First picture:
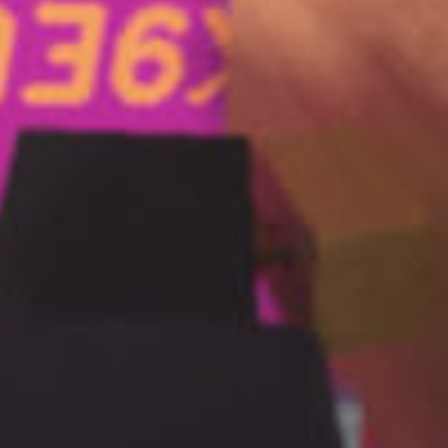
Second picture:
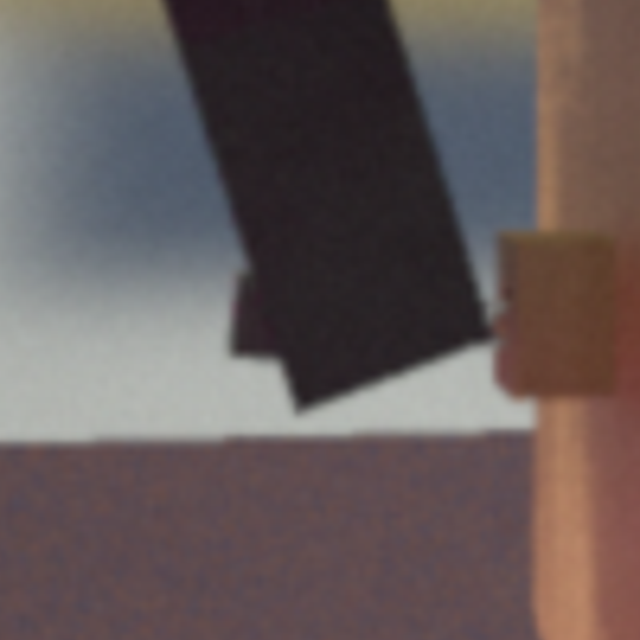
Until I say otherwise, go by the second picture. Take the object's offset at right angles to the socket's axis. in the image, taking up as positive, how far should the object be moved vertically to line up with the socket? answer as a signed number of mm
+1 mm
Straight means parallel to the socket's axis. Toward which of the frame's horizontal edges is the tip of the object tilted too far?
Toward the bottom edge
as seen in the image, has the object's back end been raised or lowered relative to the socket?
it's been raised.
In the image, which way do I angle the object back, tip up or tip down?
Tip up
